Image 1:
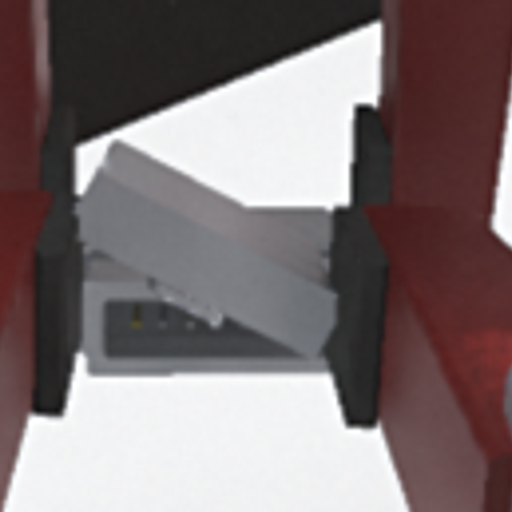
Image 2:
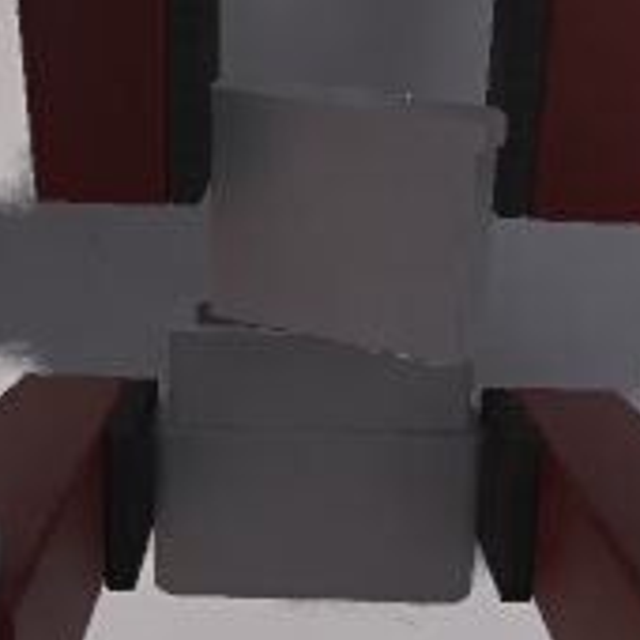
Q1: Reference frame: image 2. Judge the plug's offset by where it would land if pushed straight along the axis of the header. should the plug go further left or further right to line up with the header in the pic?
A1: further left

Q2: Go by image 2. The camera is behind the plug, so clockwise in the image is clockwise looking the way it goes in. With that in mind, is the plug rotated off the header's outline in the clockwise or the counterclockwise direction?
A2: It's rotated off in the clockwise direction.

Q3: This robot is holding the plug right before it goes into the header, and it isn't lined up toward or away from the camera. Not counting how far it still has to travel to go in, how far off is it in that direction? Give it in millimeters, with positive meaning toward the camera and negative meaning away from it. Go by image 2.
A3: +11.6 mm

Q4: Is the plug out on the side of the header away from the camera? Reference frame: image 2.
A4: No

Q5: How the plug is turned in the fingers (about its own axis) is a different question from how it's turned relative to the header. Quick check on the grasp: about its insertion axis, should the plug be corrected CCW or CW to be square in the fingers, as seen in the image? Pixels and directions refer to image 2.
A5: CCW

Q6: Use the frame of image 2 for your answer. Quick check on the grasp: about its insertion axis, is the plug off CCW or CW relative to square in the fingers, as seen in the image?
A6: CW

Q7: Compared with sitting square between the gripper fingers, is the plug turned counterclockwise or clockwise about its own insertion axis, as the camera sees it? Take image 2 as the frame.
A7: Clockwise
